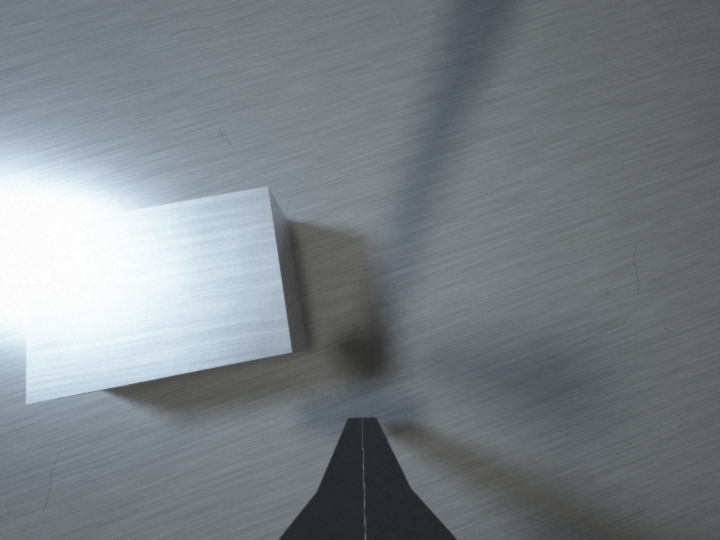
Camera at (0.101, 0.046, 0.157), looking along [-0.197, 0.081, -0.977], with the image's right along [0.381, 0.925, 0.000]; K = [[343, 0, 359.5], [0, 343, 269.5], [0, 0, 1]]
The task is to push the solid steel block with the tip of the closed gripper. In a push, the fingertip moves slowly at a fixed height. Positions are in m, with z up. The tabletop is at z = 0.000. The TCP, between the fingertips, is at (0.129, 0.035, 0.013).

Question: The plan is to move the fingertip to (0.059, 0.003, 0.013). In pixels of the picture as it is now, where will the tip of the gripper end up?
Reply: (229, 290)

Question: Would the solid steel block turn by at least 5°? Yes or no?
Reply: Yes

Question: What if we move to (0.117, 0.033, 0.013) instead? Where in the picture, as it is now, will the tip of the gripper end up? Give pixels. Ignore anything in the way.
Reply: (345, 394)

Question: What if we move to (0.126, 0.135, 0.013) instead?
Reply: (580, 316)

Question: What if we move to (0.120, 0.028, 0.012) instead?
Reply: (335, 406)

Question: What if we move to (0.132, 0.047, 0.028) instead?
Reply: (395, 427)
